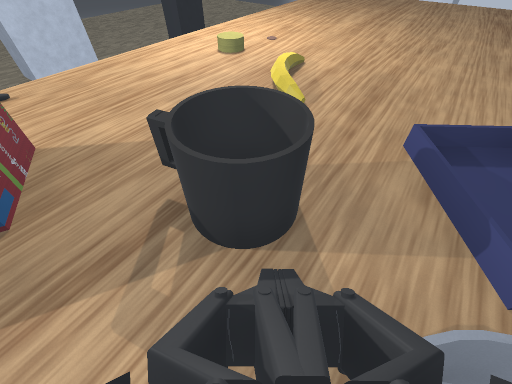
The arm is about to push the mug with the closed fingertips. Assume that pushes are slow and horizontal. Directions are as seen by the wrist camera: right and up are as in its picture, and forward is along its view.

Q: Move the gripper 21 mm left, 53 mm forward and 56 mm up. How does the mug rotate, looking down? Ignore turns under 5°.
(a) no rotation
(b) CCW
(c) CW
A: a

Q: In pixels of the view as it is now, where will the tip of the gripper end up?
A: [239, 177]

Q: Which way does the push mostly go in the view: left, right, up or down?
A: up

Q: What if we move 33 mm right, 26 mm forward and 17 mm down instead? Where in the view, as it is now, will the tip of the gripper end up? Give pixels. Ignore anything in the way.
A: [332, 303]

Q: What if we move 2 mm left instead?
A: [273, 292]

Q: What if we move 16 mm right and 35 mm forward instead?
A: [299, 268]

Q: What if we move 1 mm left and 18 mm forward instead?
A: [272, 278]
